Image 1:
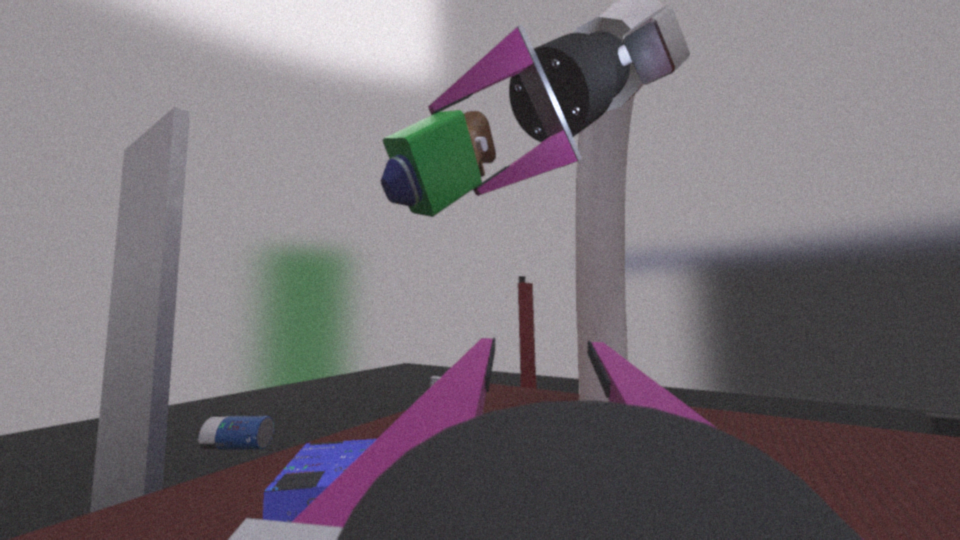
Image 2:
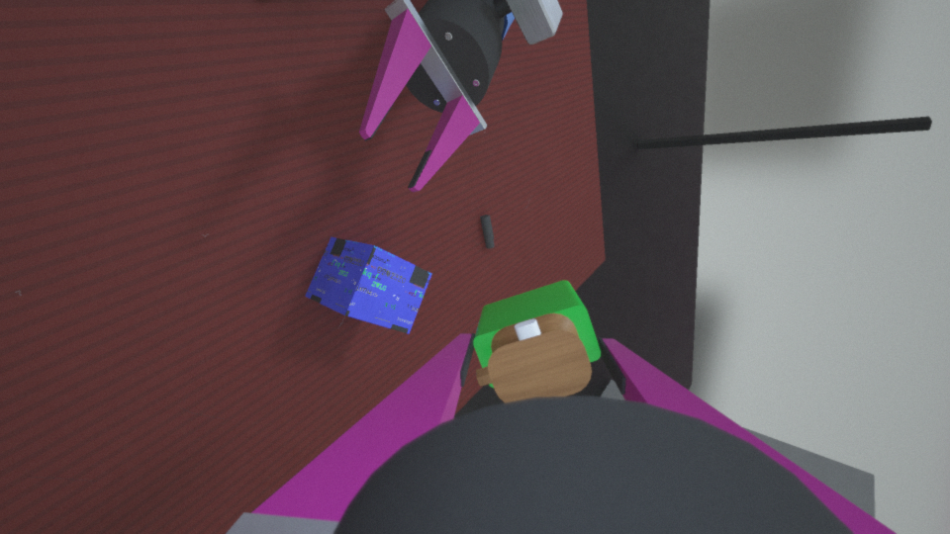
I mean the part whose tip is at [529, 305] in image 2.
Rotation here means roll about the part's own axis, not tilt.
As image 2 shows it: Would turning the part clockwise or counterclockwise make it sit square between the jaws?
clockwise
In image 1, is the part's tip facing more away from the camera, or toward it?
toward
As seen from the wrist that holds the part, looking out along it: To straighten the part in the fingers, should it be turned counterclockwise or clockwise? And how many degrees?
19.8° clockwise
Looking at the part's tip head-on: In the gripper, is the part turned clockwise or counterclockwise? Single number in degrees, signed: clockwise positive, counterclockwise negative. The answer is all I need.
+19.8
